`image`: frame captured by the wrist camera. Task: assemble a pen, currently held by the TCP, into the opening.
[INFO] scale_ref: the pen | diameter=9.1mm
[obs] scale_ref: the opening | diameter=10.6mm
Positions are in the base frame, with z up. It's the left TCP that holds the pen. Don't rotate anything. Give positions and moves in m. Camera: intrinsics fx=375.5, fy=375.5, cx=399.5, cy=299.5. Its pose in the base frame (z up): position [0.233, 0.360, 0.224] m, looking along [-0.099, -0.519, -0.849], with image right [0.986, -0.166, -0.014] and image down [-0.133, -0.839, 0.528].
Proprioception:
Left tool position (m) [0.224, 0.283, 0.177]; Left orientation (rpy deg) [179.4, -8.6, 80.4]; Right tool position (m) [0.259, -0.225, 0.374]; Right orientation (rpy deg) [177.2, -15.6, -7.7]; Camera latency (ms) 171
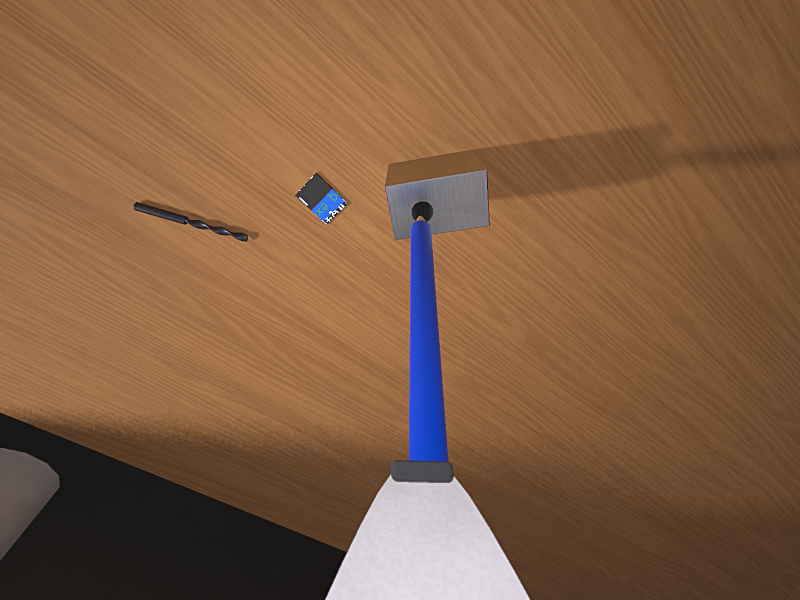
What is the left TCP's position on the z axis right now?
0.177
